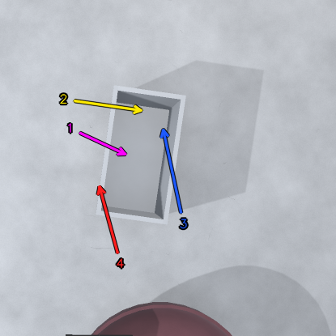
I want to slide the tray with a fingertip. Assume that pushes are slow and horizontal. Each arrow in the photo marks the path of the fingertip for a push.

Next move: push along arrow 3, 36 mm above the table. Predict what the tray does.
It slides, and turns counterclockwise by about 10° (seen from above).
